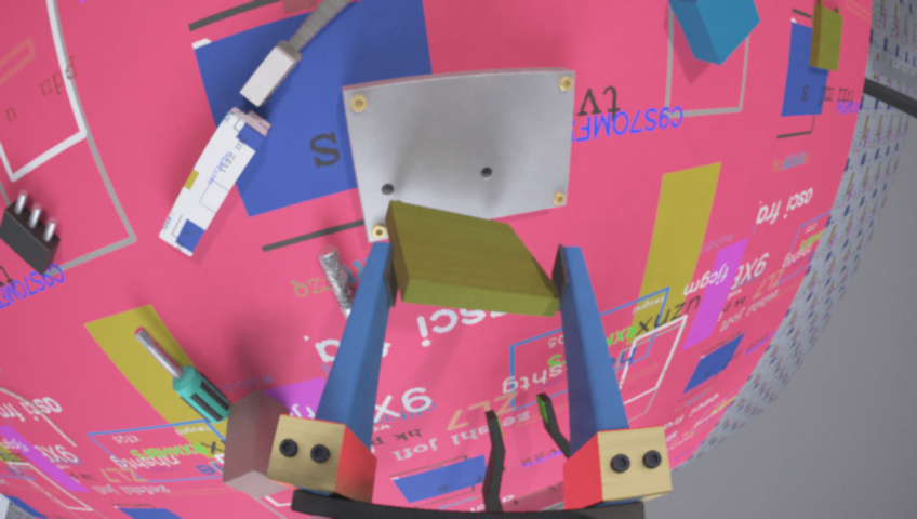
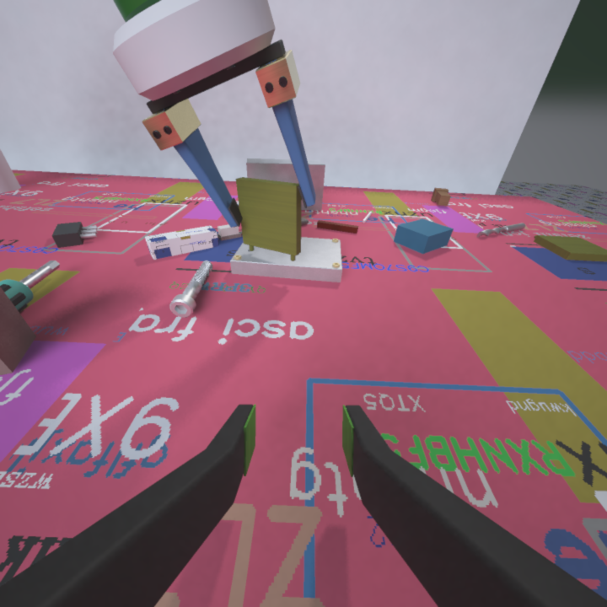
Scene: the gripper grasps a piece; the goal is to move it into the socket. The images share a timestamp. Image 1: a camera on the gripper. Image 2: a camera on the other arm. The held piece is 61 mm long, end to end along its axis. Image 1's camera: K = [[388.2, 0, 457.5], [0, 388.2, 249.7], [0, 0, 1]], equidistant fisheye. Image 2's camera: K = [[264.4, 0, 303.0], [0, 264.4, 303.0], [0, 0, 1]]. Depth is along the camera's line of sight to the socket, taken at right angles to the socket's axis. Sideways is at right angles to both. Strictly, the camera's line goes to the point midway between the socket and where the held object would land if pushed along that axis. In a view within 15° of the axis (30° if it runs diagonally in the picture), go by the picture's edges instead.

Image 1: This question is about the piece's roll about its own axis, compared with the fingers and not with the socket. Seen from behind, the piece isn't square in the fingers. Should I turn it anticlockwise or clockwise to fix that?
anticlockwise
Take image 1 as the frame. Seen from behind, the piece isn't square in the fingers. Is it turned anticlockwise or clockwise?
clockwise
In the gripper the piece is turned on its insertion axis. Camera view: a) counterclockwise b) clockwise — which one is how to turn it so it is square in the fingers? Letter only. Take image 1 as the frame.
a
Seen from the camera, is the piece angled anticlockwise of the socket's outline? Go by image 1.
No
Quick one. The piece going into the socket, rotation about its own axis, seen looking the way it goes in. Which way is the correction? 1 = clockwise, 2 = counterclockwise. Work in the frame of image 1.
2
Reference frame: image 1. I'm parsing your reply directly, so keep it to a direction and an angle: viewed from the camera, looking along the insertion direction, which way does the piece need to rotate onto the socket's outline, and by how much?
counterclockwise 22°
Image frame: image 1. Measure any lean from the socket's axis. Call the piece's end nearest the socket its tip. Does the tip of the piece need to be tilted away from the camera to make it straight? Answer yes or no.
no
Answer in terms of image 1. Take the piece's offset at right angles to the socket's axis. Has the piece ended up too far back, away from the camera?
Yes
